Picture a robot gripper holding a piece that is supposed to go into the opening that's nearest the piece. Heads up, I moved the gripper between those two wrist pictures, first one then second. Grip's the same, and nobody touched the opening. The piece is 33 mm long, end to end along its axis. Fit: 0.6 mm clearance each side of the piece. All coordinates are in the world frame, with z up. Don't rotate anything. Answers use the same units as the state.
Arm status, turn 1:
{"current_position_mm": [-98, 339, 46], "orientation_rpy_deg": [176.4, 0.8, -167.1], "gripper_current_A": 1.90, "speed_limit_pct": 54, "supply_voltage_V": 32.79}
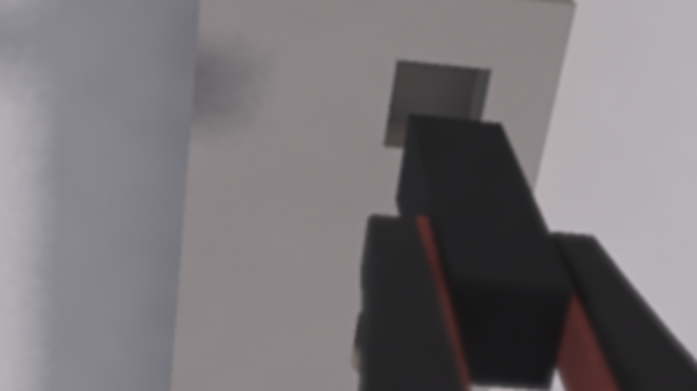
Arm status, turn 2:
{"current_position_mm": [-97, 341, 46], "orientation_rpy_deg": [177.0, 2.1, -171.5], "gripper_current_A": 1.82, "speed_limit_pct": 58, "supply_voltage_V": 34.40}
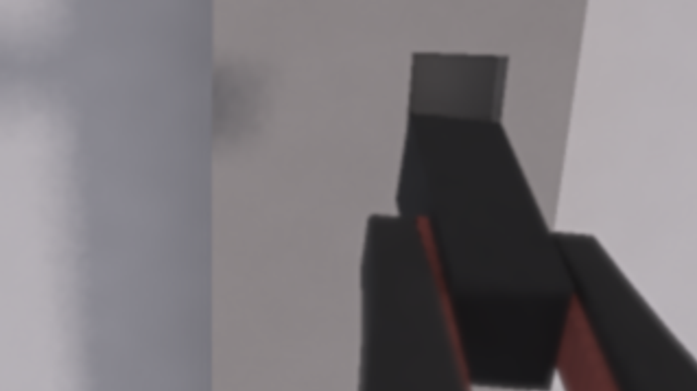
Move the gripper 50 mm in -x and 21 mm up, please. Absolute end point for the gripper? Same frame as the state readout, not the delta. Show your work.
Now at [-97, 341, 46]
Move by [-50, 0, 21]
x: -97 - 50 = -147
y: 341 + 0 = 341
z: 46 + 21 = 67
=> [-147, 341, 67]
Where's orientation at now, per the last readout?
[177.0, 2.1, -171.5]
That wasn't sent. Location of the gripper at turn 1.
[-98, 339, 46]
